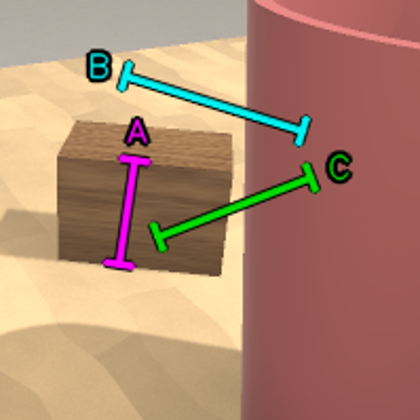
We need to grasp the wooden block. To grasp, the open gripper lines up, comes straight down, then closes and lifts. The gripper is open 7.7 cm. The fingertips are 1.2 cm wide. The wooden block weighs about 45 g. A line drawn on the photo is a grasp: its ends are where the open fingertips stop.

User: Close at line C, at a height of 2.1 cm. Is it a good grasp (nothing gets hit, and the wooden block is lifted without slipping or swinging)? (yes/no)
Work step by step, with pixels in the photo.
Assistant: Open fingertips: (158, 237) and (310, 177)
Way in: clear.
The fingers overlap it by 2.0 cm from their tips.
They meet a corner or a slope.
That's too steep for friction to hold.
Answer: no
